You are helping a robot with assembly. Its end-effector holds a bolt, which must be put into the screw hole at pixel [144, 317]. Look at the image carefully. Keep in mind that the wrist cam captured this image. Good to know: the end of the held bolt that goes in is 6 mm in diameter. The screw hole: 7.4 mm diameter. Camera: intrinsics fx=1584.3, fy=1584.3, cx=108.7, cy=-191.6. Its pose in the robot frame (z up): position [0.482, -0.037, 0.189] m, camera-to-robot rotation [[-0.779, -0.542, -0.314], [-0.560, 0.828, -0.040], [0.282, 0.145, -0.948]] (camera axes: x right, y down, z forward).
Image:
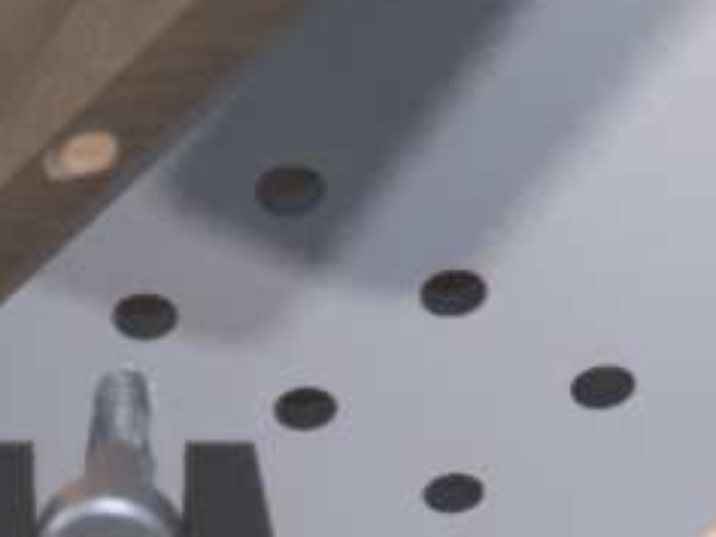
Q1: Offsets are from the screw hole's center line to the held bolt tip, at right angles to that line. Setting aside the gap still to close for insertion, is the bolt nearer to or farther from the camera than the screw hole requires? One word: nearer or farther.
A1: nearer
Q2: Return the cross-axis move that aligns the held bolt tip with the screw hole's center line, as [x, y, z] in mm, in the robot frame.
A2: [-12.3, 10.6, -5.3]
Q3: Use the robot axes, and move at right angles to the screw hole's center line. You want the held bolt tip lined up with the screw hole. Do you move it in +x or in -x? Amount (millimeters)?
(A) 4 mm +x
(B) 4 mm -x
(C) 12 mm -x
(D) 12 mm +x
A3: C
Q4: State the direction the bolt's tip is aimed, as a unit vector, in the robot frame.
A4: [-0.34, -0.11, -0.94]
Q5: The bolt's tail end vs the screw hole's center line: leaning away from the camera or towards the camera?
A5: towards
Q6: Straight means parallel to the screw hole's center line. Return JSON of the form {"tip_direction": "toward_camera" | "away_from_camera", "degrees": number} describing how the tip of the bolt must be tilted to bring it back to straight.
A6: {"tip_direction": "toward_camera", "degrees": 27.9}
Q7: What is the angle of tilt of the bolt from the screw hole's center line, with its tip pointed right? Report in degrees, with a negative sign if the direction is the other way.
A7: 2.8
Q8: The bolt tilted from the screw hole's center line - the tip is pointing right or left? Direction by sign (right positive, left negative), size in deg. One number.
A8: 2.8
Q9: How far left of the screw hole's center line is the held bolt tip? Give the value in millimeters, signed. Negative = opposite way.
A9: 2
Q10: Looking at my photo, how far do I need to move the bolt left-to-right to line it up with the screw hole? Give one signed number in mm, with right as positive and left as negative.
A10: +2 mm
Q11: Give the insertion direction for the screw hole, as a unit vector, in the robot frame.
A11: [0.00, -0.45, -0.89]
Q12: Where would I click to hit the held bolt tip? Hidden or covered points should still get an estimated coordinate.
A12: (128, 395)
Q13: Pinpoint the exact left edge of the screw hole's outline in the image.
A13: (111, 317)
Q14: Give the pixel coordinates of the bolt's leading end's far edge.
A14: (128, 427)
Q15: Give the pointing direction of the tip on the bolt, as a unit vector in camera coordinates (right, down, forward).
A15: [0.06, -0.04, 1.00]
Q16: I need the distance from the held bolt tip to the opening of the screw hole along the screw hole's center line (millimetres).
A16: 24 mm
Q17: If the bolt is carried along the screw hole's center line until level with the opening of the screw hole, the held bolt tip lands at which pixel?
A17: (126, 202)
